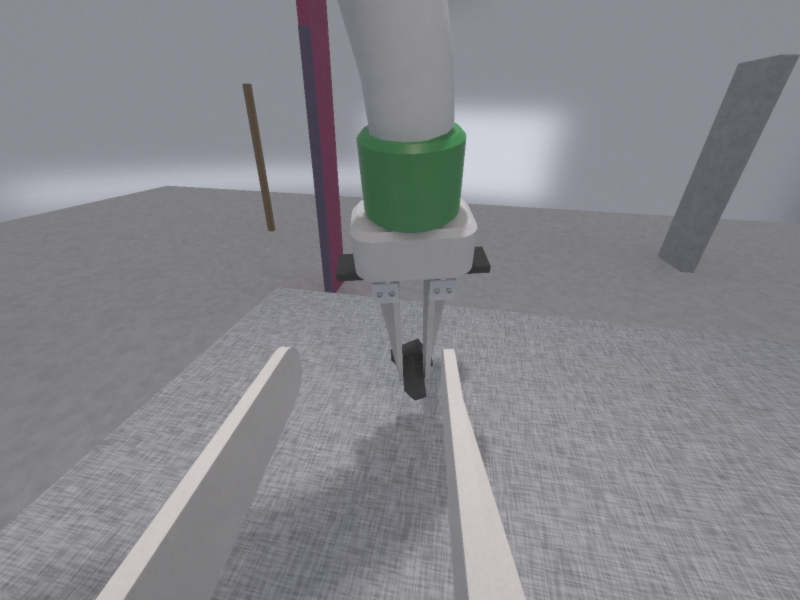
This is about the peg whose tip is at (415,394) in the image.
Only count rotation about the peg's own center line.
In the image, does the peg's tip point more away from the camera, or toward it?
Toward

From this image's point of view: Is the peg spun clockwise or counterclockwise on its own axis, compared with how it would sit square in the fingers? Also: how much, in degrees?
Counterclockwise, 27 degrees
